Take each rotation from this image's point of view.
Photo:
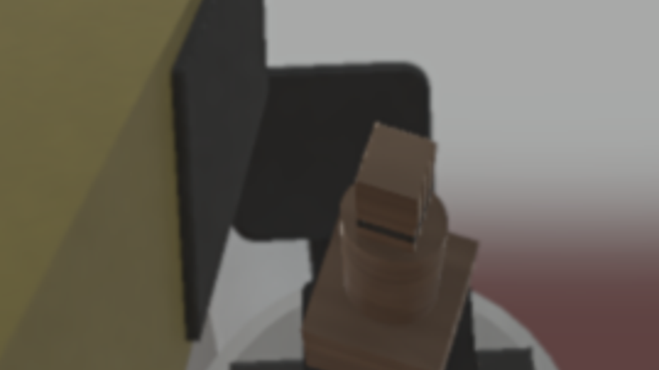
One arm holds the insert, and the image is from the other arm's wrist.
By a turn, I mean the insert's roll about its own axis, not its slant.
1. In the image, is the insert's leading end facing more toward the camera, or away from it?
Toward
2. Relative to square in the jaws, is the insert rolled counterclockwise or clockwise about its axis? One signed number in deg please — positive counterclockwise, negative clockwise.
-21
